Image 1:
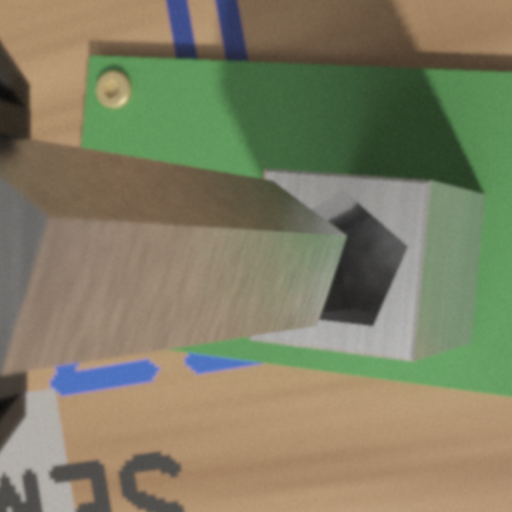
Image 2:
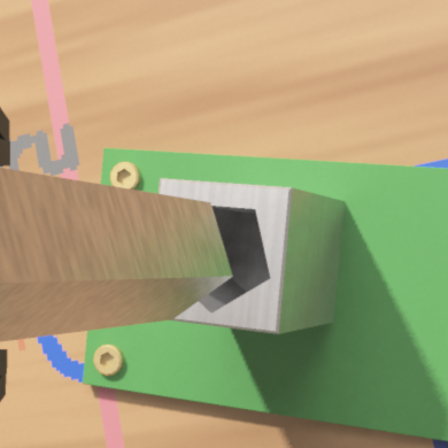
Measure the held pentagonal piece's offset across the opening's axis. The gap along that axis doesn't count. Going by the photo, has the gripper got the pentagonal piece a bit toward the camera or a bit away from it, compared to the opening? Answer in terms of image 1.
A bit away from the camera, 1 mm.

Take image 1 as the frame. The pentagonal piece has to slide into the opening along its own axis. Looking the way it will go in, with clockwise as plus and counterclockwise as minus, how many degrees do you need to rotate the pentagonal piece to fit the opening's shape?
+5°
